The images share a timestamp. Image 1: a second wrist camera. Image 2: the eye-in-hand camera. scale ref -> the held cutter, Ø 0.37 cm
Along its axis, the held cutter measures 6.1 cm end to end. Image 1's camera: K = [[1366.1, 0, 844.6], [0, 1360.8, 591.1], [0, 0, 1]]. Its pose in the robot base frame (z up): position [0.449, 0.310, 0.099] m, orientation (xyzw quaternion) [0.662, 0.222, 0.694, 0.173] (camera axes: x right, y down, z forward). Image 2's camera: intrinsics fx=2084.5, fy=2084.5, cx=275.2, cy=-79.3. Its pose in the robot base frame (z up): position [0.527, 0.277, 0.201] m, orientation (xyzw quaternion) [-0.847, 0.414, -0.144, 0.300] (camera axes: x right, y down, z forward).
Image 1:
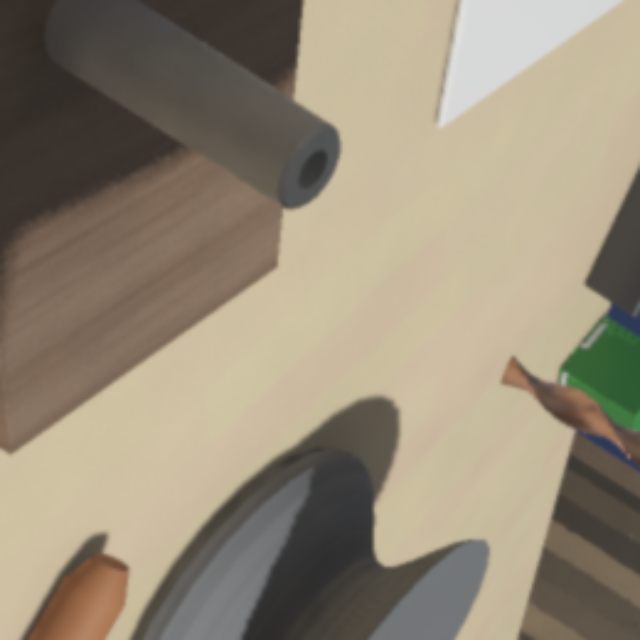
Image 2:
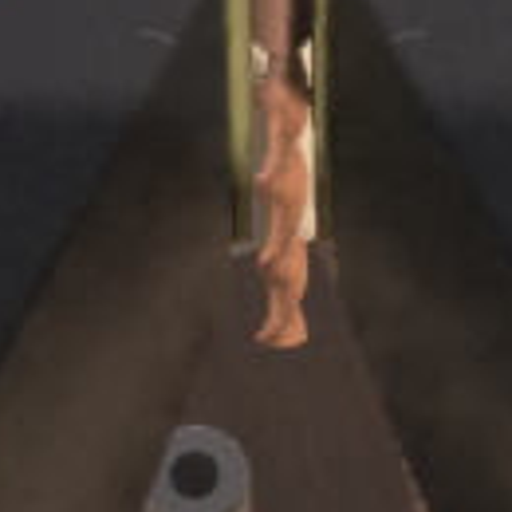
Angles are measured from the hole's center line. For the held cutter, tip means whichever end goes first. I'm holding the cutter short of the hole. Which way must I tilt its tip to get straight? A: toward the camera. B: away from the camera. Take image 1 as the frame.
B

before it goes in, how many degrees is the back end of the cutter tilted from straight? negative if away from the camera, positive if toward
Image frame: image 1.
-4.5°

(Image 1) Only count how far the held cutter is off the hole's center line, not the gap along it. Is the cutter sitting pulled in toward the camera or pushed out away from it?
Pushed out away from the camera, 4 mm.

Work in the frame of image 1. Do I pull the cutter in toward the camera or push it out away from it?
Pull it in toward the camera, 4 mm.

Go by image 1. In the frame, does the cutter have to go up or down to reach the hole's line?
It has to go up in the frame.

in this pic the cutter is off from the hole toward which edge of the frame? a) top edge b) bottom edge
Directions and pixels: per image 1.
b

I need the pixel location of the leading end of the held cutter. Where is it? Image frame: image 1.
[506, 369]

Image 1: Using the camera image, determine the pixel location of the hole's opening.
[313, 169]

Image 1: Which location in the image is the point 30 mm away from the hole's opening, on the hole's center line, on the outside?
[582, 341]

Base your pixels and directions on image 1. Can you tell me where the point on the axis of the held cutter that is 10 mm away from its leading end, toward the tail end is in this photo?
[597, 421]

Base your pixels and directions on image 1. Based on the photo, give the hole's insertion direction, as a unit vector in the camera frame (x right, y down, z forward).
[-0.84, -0.54, -0.02]

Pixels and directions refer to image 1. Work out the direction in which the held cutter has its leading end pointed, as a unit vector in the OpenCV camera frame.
[-0.86, -0.50, -0.10]

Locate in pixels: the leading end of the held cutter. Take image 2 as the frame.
[281, 337]

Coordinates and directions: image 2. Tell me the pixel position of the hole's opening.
[194, 474]

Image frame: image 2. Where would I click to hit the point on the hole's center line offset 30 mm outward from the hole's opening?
[179, 298]

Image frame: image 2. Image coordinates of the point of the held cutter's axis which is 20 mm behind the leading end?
[281, 171]

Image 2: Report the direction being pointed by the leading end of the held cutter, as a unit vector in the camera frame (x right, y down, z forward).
[0.00, 0.69, 0.72]

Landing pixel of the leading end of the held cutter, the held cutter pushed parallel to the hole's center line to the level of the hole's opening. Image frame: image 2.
[282, 477]

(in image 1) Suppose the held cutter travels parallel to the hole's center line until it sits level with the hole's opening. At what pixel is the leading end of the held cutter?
[293, 234]
